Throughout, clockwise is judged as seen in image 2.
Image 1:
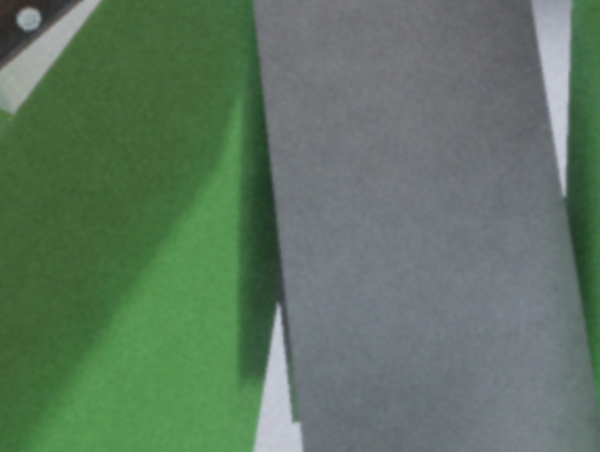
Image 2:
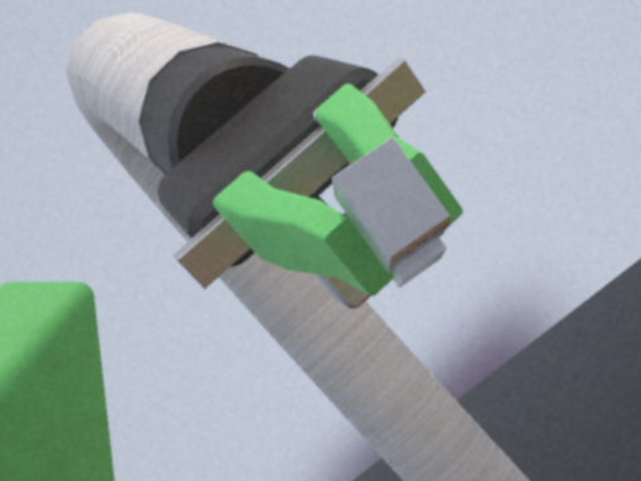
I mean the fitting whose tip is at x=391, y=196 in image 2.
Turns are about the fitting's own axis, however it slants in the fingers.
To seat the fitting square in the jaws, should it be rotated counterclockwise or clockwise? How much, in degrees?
counterclockwise, 8°
